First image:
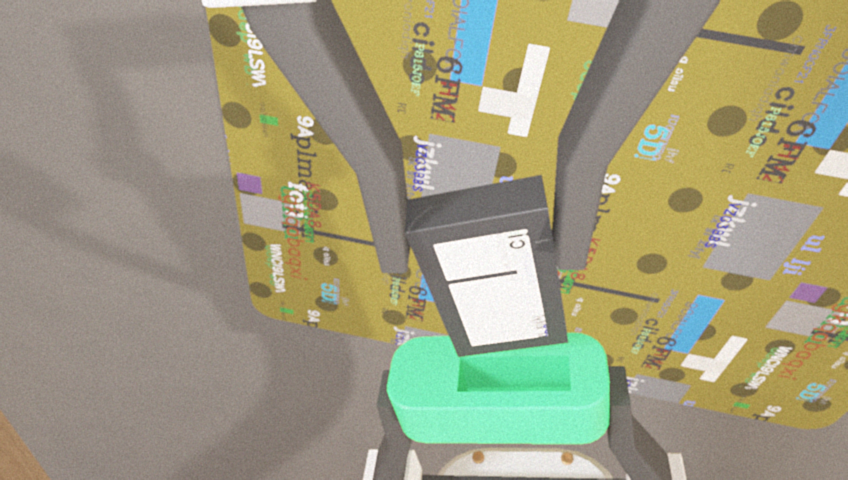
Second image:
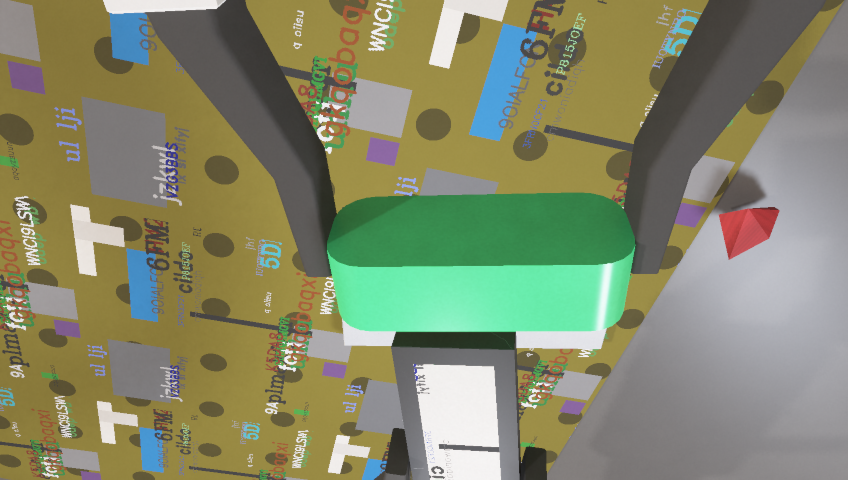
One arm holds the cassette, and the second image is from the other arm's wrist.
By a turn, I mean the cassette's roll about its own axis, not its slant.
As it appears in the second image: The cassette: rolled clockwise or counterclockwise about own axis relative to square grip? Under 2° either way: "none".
clockwise

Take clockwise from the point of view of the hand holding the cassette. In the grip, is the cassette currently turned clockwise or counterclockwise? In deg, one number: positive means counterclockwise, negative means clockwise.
3

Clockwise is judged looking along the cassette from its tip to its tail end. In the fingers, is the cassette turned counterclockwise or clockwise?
clockwise

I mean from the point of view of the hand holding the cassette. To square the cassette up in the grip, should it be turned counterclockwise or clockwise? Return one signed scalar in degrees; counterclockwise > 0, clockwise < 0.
-3
